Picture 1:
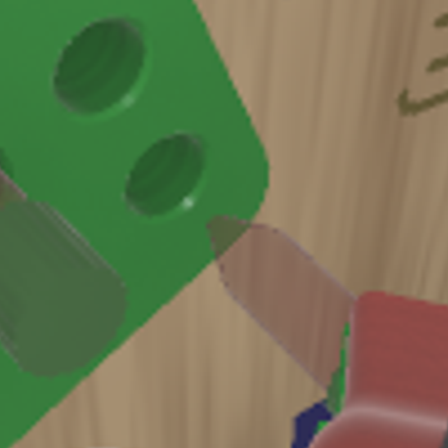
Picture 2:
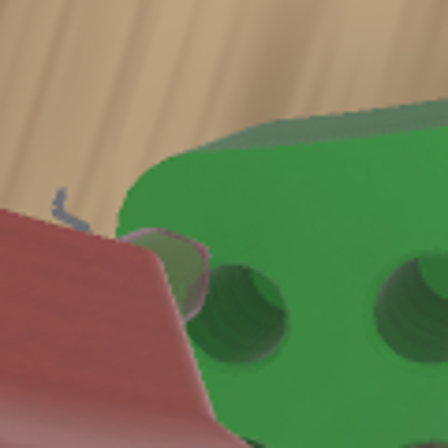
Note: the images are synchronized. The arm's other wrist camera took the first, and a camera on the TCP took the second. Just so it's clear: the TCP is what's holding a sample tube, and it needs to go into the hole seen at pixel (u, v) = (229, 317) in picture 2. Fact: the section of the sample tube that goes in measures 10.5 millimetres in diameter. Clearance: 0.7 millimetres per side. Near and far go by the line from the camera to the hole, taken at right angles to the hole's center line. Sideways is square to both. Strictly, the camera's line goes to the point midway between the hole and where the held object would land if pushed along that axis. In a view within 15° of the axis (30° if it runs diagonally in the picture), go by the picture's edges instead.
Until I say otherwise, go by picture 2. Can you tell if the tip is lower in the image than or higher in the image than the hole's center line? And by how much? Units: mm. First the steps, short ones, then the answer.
Tip at (198, 254), hole at (229, 317)
Gap along the axis ≈ 3.5 mm
Pushed straight in, it lands at (213, 246)
Its miss has a component of 69.5 px up in the image
Scale that way ≈ 8.94 px/mm
Offset = 69.5 / 8.94 = 7.8 mm
Answer: Higher, 7.8 mm

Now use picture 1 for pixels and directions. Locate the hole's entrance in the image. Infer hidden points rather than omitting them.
(169, 179)

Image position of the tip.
(215, 222)

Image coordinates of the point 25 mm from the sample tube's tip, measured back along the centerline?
(335, 338)

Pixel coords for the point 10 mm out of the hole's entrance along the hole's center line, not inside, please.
(215, 220)

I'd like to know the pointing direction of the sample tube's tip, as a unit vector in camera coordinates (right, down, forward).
[-0.65, -0.59, 0.47]

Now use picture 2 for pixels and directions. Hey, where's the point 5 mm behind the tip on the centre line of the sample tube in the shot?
(176, 267)

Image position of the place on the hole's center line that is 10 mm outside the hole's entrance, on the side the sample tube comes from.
(185, 349)

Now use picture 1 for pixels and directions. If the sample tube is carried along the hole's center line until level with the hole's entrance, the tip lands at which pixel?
(199, 208)

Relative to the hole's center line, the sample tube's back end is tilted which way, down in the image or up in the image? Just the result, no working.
Down

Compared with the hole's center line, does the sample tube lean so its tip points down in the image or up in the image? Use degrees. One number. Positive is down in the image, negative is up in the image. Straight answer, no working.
-2

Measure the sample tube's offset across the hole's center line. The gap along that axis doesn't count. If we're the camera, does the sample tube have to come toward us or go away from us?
toward us
